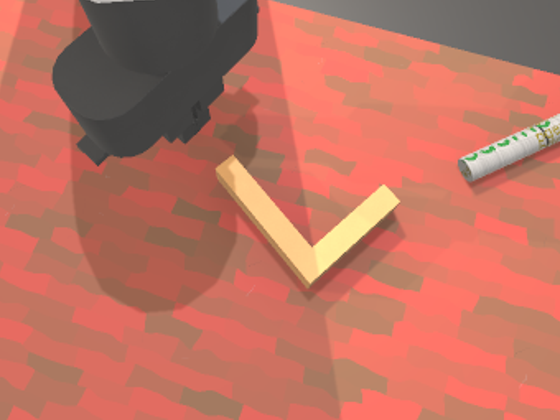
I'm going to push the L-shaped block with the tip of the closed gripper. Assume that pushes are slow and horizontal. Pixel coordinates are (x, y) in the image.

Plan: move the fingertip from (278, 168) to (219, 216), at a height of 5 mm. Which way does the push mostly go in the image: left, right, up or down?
left

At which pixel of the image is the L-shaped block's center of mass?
(303, 223)

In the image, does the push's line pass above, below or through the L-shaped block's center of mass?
Above it

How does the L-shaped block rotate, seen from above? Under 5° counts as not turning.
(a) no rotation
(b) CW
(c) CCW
c
